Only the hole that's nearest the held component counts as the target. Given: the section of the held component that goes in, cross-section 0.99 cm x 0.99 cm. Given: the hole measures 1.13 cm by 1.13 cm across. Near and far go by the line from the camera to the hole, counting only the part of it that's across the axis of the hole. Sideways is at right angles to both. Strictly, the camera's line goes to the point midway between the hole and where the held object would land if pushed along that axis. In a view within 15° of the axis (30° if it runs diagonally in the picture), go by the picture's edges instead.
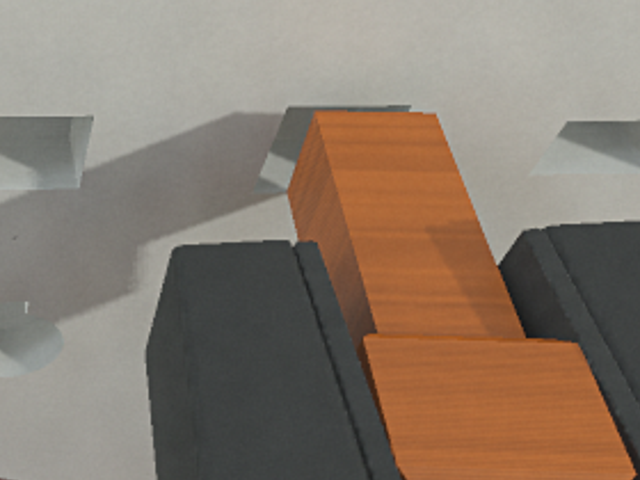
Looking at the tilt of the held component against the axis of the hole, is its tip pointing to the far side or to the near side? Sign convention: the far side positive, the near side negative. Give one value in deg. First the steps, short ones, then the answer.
If it were straight, the held component would be seen about 51° from end-on
It's seen about 47° from end-on
Its rear end leans 51 - 47 = 4° to the near side, so its tip points to the far side
Final answer: 4
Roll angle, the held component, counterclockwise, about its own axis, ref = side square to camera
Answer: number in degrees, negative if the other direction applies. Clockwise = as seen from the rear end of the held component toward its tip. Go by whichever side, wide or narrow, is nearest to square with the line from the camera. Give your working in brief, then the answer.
Across its tip, its midline runs from (306, 147) to (405, 149)
Square to the camera, that would run from (306, 163) to (407, 133)
So it's rolled about 27° clockwise
Final answer: -27
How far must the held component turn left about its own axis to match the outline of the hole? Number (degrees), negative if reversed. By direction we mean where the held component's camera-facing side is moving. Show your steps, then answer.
Across its tip, its midline runs from (306, 147) to (405, 149)
Matched to the hole, that would run from (307, 145) to (404, 151)
So it's rolled about 4° left
Final answer: -4
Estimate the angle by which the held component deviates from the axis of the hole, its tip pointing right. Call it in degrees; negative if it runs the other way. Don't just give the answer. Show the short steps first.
Tip at (355, 148)
30 mm back along its center line: (452, 457)
If it were straight, that would be at (496, 460)
The difference has a component of 39.6 px left
At about 16.04 px/mm, that's 39.6 / 16.04 = 2.5 mm
Its rear end leans asin(2.5 / 30) = 5° that way, so its tip points right
Final answer: 5
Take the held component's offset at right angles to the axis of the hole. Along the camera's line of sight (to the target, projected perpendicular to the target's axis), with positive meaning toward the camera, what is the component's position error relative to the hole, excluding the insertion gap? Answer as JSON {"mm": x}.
{"mm": 2.8}
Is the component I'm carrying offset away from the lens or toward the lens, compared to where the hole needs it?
It's offset toward the lens.
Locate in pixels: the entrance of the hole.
(328, 151)
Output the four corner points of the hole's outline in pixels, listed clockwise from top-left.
(287, 106), (411, 105), (365, 191), (252, 192)
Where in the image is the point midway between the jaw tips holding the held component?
(383, 293)
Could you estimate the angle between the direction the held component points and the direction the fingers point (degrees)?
6 deg
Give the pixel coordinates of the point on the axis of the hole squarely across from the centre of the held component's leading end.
(339, 176)
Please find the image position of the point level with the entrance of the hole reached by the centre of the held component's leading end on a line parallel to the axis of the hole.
(344, 122)
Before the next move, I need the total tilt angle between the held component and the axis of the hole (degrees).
6 deg
